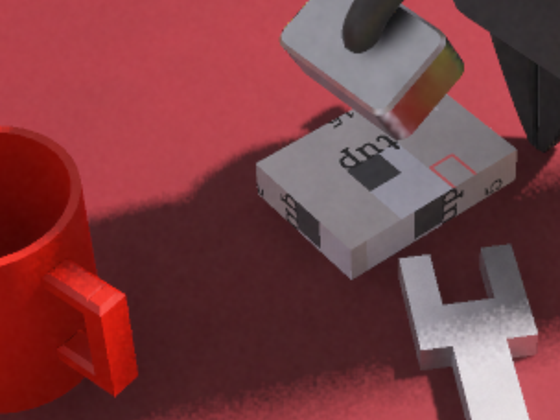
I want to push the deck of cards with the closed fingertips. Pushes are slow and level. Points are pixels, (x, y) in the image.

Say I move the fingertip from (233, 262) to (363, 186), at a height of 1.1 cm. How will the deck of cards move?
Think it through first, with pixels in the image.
In the image, it goes mostly right.
The center of mass is at (386, 171).
The push's line passes through the center of mass.
Pushing right, through the center of mass, slides it with almost no turn.
Answer: It slides along with almost no turn.
